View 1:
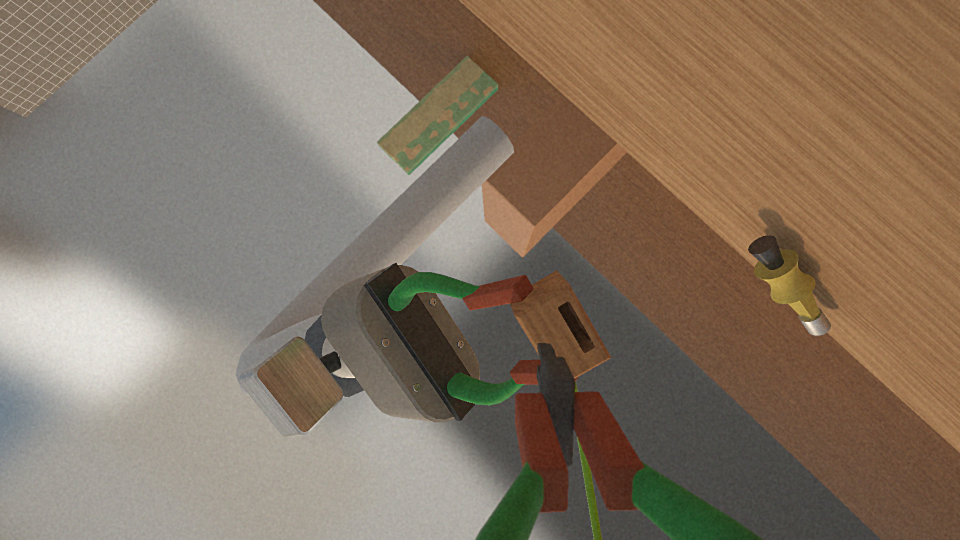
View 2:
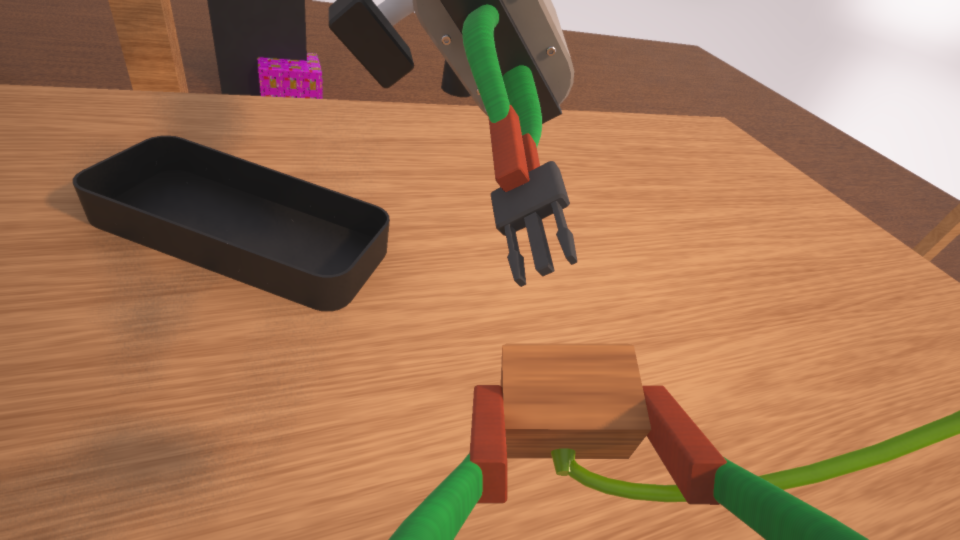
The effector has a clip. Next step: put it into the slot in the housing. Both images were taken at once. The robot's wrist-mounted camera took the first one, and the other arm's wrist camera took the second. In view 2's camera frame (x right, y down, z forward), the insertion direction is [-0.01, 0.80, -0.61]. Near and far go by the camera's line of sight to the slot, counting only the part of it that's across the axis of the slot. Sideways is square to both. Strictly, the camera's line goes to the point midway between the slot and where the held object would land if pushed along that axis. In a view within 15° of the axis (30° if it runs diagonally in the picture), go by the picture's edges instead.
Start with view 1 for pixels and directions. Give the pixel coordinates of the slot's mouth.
(576, 327)
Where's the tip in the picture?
(543, 371)
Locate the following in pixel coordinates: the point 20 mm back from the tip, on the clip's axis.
(550, 392)
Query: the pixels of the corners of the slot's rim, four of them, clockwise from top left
(557, 307), (568, 300), (595, 347), (584, 353)
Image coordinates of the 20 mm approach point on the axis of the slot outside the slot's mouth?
(589, 345)
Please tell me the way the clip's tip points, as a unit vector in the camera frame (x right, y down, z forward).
[0.02, -0.13, 0.99]
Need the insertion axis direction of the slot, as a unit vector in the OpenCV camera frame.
[-0.05, -0.22, 0.97]
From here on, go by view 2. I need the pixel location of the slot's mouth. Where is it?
(555, 370)
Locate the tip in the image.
(545, 271)
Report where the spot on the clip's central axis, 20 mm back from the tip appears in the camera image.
(534, 226)
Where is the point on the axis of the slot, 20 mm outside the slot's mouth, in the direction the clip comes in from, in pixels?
(550, 318)
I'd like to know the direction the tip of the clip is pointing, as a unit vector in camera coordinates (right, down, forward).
[0.11, 0.80, -0.59]
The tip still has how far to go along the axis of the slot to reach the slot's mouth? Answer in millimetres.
25.8 mm
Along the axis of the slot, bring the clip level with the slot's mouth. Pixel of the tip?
(551, 341)
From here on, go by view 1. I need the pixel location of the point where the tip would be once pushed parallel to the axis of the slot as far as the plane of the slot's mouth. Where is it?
(532, 344)
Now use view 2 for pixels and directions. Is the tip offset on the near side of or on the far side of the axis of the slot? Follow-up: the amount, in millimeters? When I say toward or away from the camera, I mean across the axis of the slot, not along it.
Near side, 19.9 mm
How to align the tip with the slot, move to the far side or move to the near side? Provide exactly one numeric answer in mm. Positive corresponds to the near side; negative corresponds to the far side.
-19.9
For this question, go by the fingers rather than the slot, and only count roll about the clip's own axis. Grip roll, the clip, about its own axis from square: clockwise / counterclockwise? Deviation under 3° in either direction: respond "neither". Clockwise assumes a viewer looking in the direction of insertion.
neither
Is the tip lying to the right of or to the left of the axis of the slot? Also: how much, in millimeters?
Left, 0.3 mm
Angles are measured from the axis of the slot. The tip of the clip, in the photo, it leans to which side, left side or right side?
right
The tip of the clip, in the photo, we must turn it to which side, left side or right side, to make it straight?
left
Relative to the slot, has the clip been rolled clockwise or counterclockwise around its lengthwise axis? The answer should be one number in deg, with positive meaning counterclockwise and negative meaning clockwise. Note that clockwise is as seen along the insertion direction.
-31.4
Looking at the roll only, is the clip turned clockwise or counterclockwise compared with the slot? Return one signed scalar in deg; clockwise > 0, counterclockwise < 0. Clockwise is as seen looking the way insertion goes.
31.4
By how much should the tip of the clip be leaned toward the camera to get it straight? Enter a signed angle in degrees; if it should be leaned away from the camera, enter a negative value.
1.8°
